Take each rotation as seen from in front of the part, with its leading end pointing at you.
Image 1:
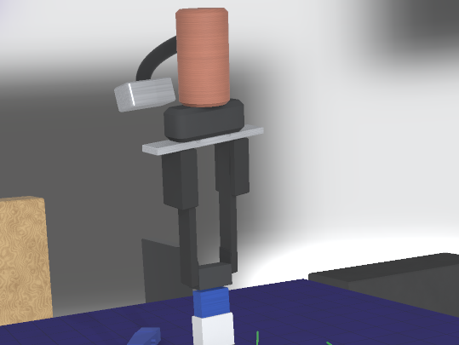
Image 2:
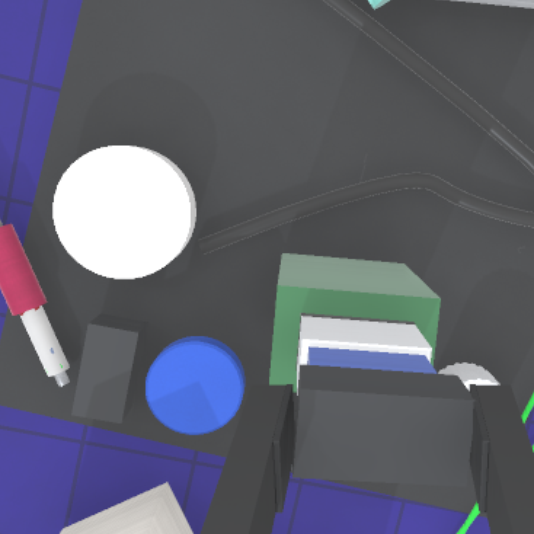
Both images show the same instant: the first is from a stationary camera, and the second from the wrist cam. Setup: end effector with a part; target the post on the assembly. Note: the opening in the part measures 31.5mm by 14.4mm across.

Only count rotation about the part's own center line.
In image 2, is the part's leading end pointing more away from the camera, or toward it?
Away

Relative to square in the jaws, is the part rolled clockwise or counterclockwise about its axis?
Counterclockwise

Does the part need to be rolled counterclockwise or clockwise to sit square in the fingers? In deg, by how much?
6° clockwise
